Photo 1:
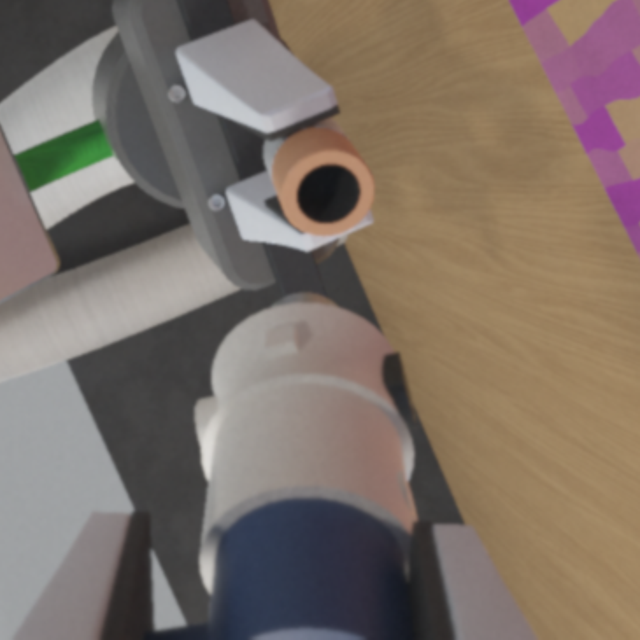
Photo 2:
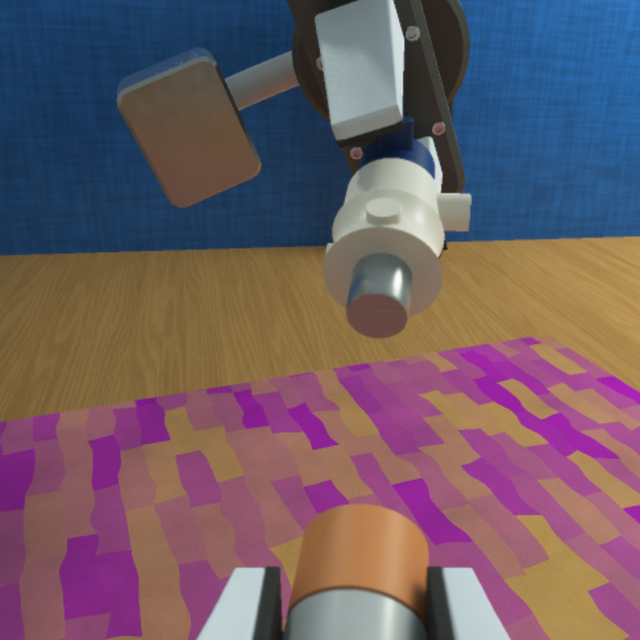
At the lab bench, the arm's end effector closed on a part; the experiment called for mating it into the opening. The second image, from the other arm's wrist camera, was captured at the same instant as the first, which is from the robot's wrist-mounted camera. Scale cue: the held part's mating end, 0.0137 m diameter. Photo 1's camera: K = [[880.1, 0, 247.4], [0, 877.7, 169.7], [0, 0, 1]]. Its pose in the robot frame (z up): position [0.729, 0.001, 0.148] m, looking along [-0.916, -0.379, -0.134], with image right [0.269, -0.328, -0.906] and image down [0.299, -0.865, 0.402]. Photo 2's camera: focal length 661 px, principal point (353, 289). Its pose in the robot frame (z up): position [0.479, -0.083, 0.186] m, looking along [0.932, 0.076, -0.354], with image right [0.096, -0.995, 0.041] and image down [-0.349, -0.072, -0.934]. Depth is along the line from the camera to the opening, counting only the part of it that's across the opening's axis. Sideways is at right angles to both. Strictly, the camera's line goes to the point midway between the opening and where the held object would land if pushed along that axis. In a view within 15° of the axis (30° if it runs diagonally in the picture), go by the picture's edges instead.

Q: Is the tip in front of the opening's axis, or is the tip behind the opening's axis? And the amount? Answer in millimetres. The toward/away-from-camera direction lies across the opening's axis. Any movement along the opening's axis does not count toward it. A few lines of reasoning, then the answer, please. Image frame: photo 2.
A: Photo 2: tip at (376, 316), opening at (365, 546)
Photo 1: tip at (304, 326), opening at (328, 194)
Let g be the gap along the axis, d the offset away from photo 2's camera, and s the offset to the right in photo 2
s ≈ -2.8 mm
In photo 2 it looks 45.7 mm out along the axis: 0.78 g - 0.63 d - 0.01 s = 45.7
In photo 1 it looks -13.4 mm across the axis (right is positive): 1.0 d - 0.09 s = -13.4
Solving: g = 47.5 mm, d = -13.7 mm
=> 13.7 mm in front
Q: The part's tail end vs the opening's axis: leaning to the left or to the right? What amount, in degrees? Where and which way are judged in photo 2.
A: 0°
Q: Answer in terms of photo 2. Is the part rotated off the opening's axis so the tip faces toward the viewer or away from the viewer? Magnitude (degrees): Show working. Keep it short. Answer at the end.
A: Tip at (376, 316)
50 mm back along its center line: (393, 192)
If it were straight, that would be at (389, 221)
The difference has a component of 31.1 px toward the viewer
At about 3.39 px/mm, that's 31.1 / 3.39 = 9.2 mm
Its tail end leans asin(9.2 / 50) = 11° that way, so its tip points away from the viewer
=> 11° away
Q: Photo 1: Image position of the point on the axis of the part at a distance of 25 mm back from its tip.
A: (306, 435)
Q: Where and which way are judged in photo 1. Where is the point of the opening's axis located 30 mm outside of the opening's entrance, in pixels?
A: (362, 258)
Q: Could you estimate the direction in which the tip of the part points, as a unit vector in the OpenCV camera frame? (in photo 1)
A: [0.05, -0.43, 0.90]
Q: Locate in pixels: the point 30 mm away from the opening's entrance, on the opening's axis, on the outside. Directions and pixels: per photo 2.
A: (378, 422)
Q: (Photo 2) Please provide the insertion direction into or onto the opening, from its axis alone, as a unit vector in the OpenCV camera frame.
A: [-0.10, 0.49, -0.86]
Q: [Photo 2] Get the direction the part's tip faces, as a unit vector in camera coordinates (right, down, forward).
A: [-0.12, 0.64, -0.76]
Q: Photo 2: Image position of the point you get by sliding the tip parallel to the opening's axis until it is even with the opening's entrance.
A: (354, 483)
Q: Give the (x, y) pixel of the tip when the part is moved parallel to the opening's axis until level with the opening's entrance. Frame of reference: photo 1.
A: (264, 208)
